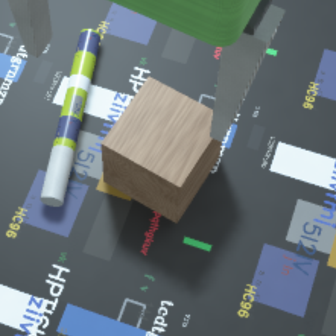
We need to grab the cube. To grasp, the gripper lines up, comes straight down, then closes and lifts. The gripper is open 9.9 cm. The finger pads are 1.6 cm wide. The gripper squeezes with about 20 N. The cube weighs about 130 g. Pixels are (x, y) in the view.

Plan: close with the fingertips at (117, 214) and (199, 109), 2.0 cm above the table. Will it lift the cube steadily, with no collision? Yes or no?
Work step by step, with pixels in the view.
Way in: clear.
The fingers overlap it by 4.0 cm from their tips.
Width at the pads: 6.0 cm
Once gripped, the pads press on it head-on.
Weight: about 130 g
Center of mass: (162, 150), 0.1 cm horizontally from the middle of where it's gripped
The pads can hold that.
Answer: Yes
